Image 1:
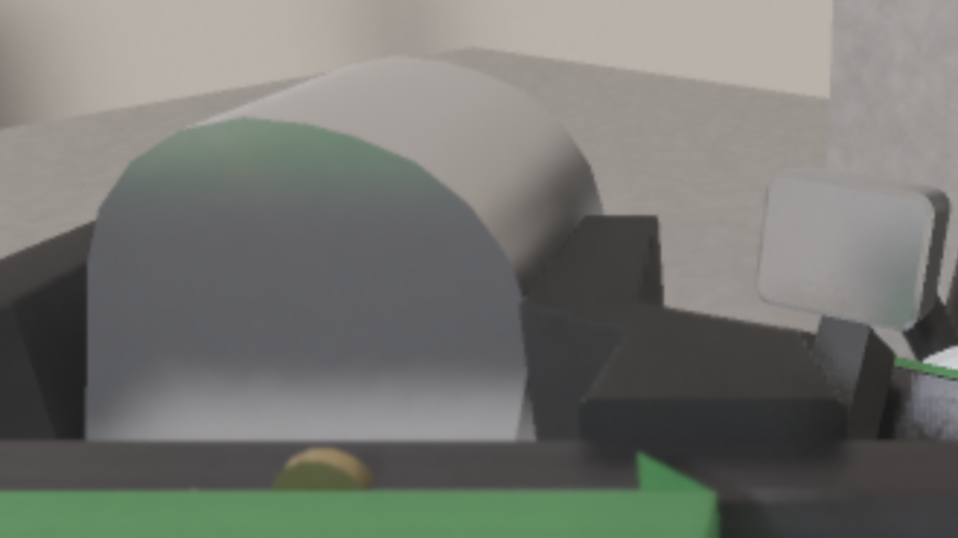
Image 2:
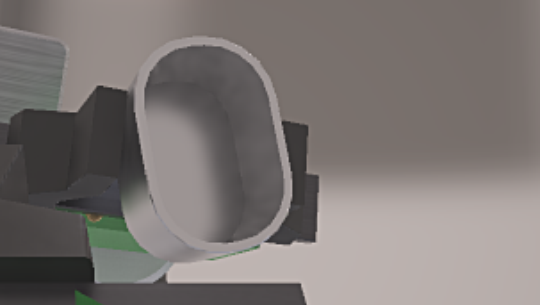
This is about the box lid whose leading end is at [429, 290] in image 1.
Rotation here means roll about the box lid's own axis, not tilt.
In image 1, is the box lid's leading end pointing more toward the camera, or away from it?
away

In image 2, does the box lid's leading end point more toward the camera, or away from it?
toward

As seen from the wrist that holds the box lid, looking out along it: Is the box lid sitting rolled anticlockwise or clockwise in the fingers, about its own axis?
clockwise

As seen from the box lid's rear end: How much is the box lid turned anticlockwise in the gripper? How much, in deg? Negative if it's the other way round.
-15.6
